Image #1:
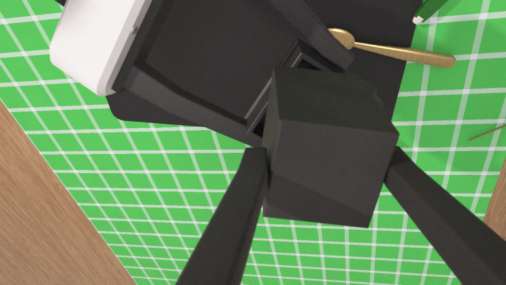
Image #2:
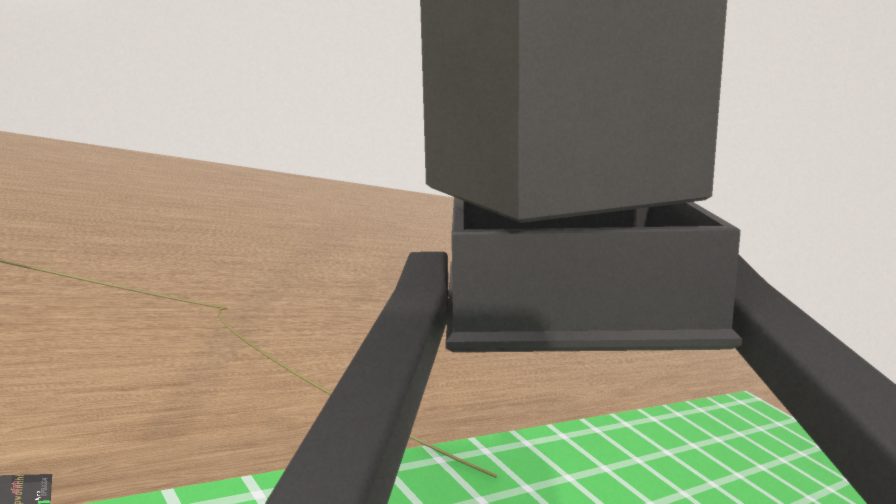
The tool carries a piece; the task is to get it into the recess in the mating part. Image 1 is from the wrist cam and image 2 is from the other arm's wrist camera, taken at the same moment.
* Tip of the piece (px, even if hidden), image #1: x=308, y=109
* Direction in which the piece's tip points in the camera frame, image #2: [0.02, 0.97, 0.26]
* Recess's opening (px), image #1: x=313, y=119
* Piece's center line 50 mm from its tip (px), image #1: x=321, y=156
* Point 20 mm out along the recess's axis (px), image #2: x=575, y=111
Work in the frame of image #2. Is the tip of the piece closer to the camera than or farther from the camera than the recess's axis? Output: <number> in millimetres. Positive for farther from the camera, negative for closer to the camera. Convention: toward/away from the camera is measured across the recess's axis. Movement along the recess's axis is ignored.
-8
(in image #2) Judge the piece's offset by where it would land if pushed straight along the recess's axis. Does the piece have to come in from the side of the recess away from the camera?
No
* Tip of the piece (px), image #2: x=558, y=193
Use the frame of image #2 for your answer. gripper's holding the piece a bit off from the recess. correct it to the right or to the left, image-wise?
to the right
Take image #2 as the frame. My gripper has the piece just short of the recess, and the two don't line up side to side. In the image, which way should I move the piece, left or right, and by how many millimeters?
Right, 3 mm
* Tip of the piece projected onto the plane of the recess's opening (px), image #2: x=557, y=209
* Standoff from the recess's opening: 3 mm
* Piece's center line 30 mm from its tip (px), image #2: x=560, y=45
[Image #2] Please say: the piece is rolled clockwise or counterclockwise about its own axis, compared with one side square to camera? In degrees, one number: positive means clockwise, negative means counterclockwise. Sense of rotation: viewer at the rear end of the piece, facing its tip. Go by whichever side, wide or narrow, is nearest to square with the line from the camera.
-32
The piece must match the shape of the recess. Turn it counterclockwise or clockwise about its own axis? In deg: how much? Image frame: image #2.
Clockwise, 25°
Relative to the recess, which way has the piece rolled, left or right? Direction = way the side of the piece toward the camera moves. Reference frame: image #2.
Right
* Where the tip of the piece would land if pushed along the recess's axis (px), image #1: x=307, y=106
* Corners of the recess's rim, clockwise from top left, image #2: x=463, y=186, x=654, y=183, x=724, y=225, x=463, y=229
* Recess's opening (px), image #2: x=573, y=203
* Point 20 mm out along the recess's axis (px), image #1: x=318, y=136
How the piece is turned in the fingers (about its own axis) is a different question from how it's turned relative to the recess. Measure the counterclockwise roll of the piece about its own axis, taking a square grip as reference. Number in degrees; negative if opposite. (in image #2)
-8
